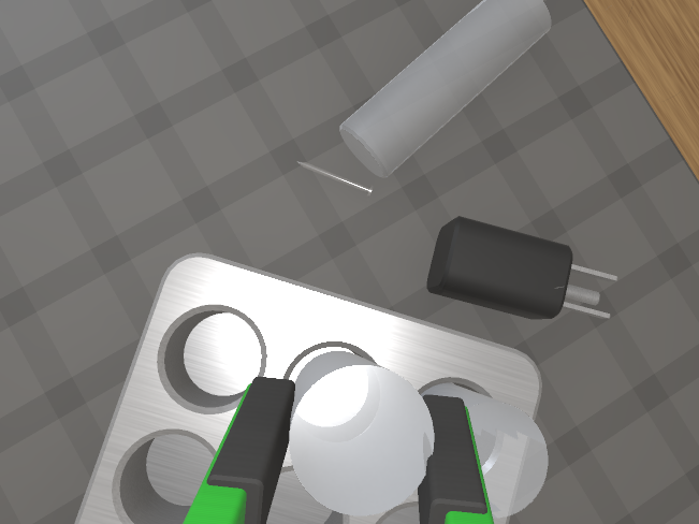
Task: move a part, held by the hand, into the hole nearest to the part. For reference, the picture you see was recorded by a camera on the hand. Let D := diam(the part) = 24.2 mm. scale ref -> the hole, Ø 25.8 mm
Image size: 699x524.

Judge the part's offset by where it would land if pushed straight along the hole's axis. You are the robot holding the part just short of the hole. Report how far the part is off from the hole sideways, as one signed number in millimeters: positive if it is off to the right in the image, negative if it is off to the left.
+1.0 mm
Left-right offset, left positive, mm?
-1.0 mm
